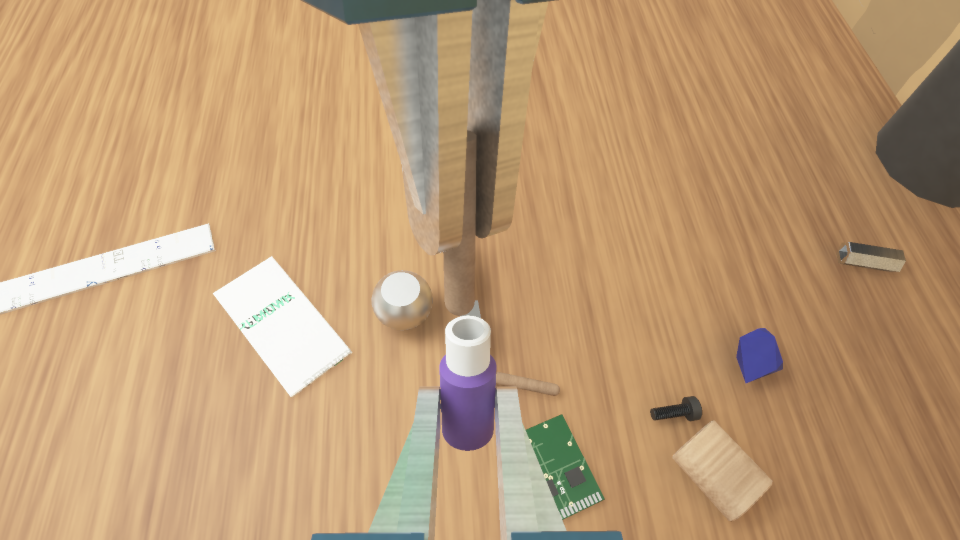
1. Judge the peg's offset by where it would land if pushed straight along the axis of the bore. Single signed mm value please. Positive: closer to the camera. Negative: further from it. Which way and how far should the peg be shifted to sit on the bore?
-1.6

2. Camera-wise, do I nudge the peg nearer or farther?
farther

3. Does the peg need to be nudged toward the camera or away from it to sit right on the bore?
Away from it

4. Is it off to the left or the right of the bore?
left

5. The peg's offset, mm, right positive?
-1.6 mm
